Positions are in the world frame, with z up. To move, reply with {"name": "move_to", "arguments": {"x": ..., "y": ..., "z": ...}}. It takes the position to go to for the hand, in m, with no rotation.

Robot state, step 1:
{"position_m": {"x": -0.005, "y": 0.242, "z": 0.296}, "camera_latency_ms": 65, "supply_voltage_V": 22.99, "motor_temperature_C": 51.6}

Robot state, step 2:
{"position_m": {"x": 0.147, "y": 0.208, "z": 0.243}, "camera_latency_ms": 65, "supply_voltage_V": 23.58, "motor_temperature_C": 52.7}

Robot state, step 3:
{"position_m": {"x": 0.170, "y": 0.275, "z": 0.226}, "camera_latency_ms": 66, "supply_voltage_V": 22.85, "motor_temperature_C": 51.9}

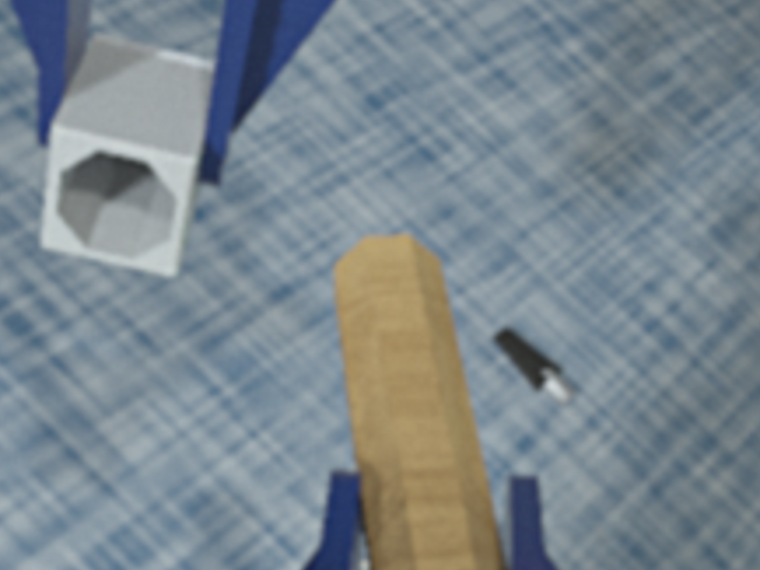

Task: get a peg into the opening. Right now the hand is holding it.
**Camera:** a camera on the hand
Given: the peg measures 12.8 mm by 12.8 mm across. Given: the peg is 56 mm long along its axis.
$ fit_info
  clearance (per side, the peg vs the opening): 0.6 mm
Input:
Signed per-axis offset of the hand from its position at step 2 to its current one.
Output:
{"x": 0.023, "y": 0.067, "z": -0.017}
